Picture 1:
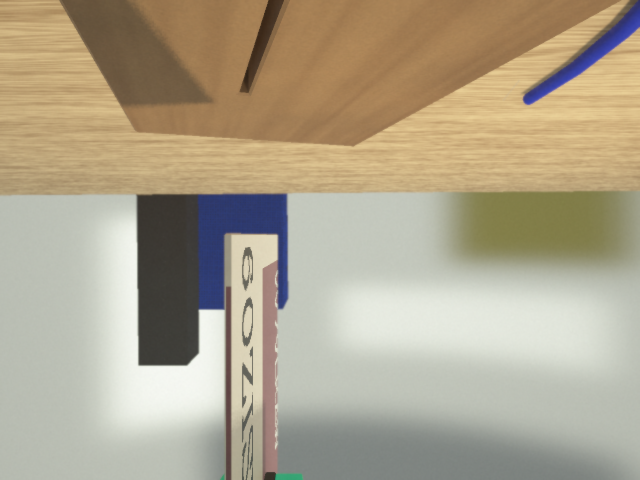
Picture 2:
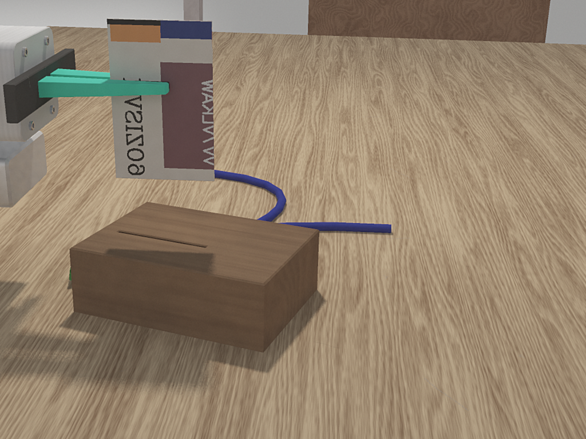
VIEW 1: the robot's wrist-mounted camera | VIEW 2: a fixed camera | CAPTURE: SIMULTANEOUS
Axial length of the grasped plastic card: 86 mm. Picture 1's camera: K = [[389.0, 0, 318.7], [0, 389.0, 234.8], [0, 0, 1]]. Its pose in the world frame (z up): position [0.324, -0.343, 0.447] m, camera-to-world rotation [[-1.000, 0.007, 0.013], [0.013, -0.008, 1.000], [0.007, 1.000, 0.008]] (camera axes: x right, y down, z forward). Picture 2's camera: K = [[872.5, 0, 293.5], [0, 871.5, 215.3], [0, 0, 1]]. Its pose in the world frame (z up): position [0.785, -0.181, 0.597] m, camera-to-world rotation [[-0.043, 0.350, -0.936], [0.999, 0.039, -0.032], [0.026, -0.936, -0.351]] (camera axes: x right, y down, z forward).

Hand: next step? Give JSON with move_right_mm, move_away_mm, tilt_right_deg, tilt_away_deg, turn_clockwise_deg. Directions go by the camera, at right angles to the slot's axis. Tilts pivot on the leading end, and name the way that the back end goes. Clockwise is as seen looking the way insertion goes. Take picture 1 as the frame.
{"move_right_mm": 0.6, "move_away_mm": -3.4, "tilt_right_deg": 0, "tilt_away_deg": 0, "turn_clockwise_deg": 18}
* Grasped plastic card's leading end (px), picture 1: x=260, y=234
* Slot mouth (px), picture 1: x=261, y=44
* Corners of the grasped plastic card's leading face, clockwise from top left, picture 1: x=227, y=233, x=233, y=233, x=276, y=234, x=273, y=234
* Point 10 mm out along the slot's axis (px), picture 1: x=262, y=98
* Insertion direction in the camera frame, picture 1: [-0.01, -1.00, -0.01]
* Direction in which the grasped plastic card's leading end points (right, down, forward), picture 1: [0.00, -1.00, 0.00]
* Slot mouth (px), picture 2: x=161, y=238
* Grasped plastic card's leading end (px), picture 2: x=165, y=179
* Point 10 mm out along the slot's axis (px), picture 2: x=160, y=222
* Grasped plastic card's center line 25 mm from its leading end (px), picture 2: x=163, y=135
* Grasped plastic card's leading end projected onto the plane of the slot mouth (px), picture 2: x=166, y=239
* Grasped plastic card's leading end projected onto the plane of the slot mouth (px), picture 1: x=258, y=53

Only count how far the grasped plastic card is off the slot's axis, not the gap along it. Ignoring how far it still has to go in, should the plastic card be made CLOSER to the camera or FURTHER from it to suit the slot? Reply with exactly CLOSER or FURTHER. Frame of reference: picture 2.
FURTHER

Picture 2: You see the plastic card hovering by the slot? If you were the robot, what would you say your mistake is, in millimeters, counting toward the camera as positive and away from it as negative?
+1.7 mm
